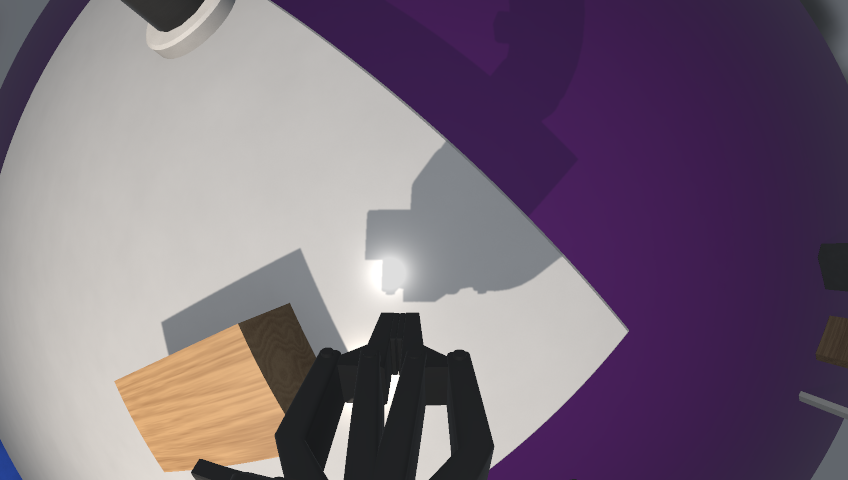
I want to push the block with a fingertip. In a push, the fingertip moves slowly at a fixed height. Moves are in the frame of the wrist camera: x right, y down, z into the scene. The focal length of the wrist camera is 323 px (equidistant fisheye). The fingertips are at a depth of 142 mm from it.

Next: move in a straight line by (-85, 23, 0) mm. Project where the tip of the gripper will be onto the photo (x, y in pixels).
(240, 361)

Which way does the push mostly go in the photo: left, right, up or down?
left

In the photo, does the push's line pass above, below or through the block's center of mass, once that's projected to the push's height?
Above it

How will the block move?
It slides, and turns counterclockwise by about 5° (seen from above).
